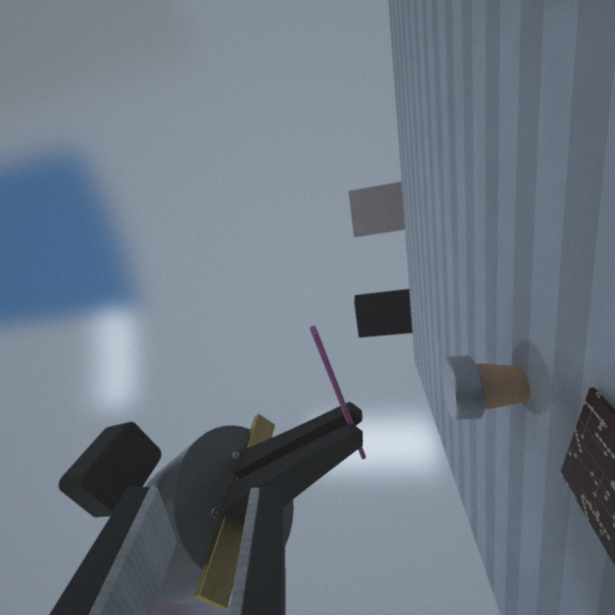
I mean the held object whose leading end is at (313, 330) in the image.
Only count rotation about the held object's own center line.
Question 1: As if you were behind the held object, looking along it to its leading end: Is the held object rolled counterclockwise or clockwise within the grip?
clockwise

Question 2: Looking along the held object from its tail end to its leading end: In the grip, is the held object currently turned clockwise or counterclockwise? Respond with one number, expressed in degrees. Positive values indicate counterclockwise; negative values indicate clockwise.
-18.0

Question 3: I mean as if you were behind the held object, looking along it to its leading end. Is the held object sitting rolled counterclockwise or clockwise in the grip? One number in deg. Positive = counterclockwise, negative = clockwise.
-18.0

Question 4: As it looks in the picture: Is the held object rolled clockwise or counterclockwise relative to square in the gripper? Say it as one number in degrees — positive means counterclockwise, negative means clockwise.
18.0
